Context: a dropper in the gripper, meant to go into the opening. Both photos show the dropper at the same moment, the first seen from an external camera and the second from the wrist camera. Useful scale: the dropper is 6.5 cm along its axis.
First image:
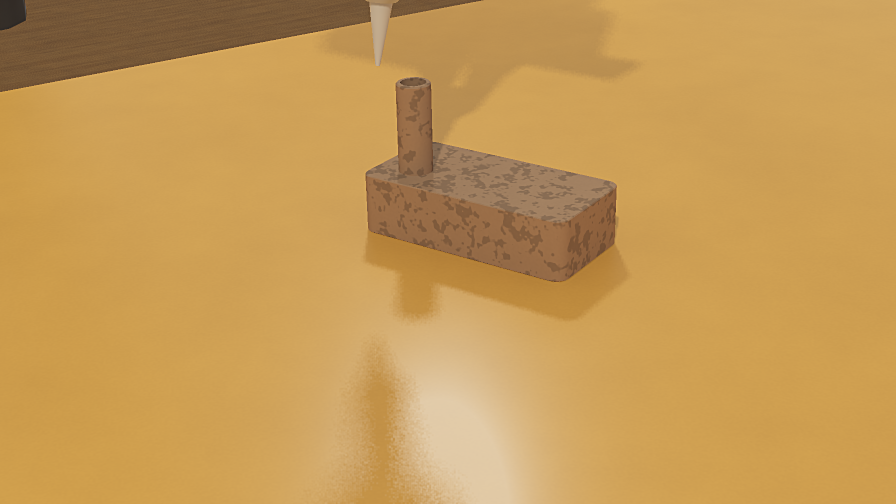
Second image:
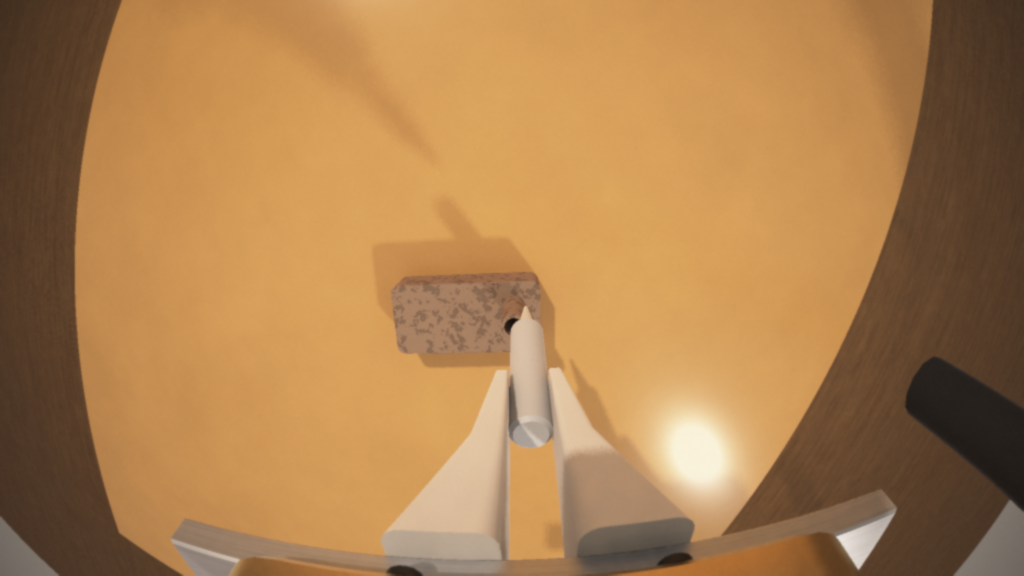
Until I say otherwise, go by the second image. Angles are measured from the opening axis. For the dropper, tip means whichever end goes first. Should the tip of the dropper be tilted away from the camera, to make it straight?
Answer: Yes

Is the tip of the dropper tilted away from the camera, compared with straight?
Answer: No

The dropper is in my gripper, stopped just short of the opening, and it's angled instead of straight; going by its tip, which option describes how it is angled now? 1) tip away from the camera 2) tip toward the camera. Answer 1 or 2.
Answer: 2

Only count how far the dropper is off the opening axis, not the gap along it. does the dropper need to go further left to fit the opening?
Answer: yes

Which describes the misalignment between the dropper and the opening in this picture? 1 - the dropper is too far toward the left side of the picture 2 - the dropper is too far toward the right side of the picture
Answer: 2

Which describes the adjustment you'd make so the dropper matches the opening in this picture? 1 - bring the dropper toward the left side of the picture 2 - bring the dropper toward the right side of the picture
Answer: 1

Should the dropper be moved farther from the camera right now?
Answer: Yes

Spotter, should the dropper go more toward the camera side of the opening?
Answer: No
